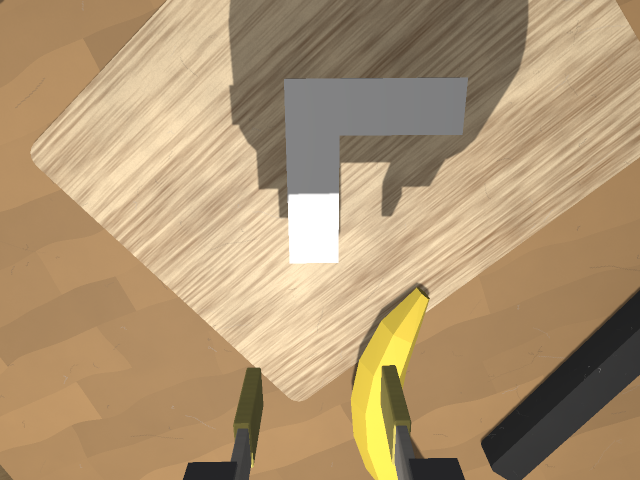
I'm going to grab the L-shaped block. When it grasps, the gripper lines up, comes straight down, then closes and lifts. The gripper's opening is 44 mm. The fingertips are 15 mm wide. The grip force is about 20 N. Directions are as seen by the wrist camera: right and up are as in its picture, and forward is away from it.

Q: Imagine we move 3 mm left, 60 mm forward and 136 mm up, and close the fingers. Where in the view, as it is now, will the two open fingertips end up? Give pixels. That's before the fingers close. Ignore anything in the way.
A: (271, 77) and (358, 76)

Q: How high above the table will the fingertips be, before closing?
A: 19 mm

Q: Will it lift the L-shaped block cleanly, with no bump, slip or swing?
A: No
